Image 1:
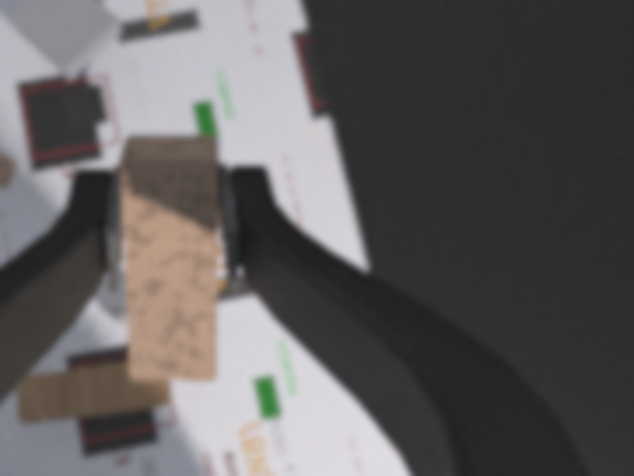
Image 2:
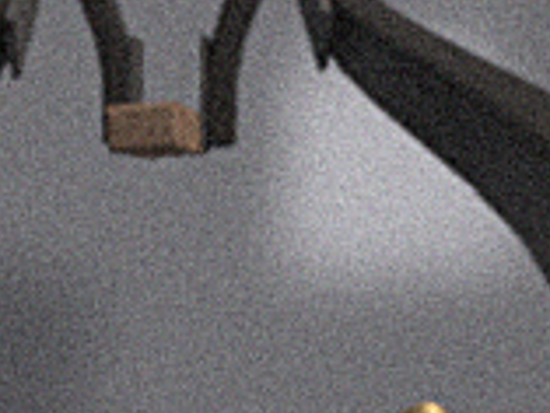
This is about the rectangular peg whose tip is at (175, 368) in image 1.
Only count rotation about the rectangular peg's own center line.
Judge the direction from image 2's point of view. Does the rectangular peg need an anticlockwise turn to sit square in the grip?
no
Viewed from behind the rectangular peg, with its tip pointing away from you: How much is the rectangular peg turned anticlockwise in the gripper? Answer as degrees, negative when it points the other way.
-4
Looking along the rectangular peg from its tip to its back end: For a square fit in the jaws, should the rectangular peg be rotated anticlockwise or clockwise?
clockwise
